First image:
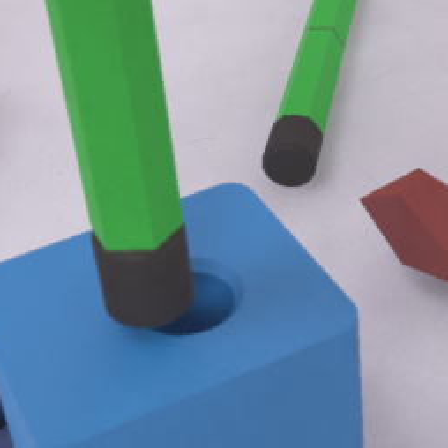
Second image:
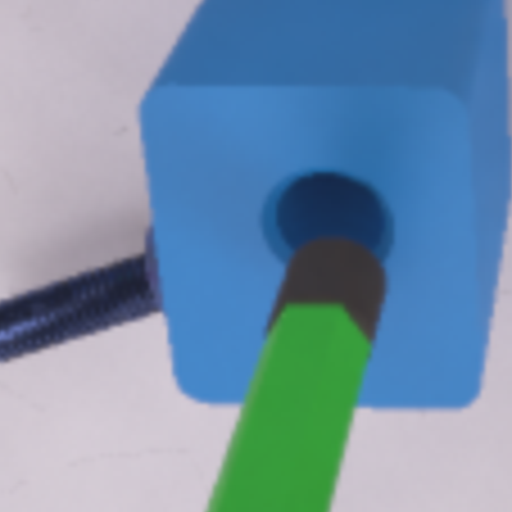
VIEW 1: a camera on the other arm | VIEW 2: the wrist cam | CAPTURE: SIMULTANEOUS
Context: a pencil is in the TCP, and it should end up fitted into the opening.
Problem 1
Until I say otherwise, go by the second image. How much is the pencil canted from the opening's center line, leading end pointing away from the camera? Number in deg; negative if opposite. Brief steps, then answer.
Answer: Leading end at (338, 275)
30 mm back along its center line: (276, 482)
If it were straight, that would be at (273, 482)
The difference has a component of 0.8 px towards the camera
At about 9.34 px/mm, that's 0.8 / 9.34 = 0.1 mm
Its rear end leans asin(0.1 / 30) = 0° that way
So: 0

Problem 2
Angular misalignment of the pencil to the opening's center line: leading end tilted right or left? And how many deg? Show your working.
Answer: Leading end at (338, 275)
30 mm back along its center line: (276, 482)
If it were straight, that would be at (273, 482)
The difference has a component of 2.6 px right
At about 11.97 px/mm, that's 2.6 / 11.97 = 0.2 mm
Its rear end leans asin(0.2 / 30) = 0° that way
So: 0°

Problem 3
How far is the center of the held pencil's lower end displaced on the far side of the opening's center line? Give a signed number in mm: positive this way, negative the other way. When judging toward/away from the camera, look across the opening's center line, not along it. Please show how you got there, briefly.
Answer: The second image: leading end at (338, 275), opening at (327, 226)
The first image: leading end at (150, 303), opening at (185, 294)
Let g be the gap along the axis, d the offset away from the second image's camera, and s the offset to the right in the second image
s ≈ 2.5 mm
In the second image it looks 4.3 mm out along the axis: 0.57 g + 0.82 d - 0.01 s = 4.3
In the first image it looks -0.3 mm out along the axis: 0.76 g + 0.02 d - 0.65 s = -0.3
Solving: g = 1.6 mm, d = 4.1 mm
So: 4.1
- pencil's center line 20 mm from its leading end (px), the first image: (125, 158)
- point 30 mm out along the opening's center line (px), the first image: (151, 71)
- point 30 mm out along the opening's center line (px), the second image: (260, 424)
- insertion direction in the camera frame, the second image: [0.08, -0.38, 0.92]
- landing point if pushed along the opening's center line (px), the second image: (341, 265)
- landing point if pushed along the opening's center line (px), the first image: (152, 314)

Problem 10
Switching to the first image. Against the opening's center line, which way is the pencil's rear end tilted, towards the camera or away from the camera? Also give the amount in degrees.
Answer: 0°

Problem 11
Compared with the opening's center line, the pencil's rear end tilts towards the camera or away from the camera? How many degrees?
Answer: 0°
